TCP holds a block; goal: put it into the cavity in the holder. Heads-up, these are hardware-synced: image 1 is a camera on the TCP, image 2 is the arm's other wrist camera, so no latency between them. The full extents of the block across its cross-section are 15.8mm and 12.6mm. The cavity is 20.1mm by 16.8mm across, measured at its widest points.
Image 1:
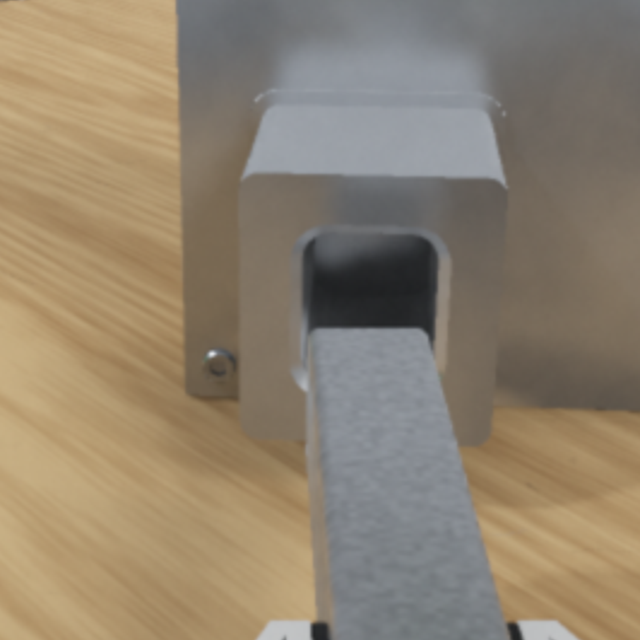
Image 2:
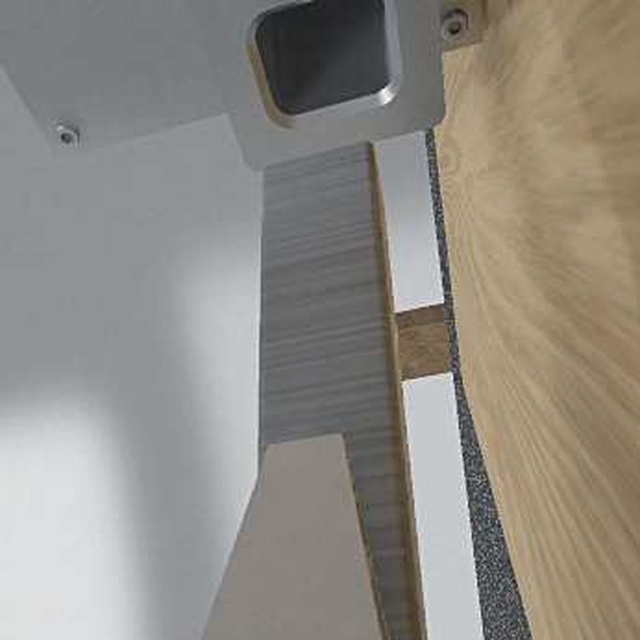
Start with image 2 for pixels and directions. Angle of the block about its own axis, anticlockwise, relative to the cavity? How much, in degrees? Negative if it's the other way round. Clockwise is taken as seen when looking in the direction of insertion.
0
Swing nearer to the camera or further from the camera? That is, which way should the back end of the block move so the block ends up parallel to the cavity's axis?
further
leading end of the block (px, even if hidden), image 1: (365, 395)
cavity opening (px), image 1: (368, 314)
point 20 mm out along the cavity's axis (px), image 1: (365, 379)
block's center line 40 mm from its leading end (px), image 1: (397, 596)
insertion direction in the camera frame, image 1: [0.09, -0.40, 0.91]
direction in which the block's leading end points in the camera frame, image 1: [0.00, -0.40, 0.92]
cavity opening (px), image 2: (326, 61)
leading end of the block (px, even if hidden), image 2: (324, 190)
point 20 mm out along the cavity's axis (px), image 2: (332, 150)
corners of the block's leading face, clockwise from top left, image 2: (265, 167), (368, 141), (380, 212), (285, 234)
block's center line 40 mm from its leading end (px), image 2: (334, 411)
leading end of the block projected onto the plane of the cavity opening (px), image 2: (316, 63)
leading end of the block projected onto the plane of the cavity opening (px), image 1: (370, 302)
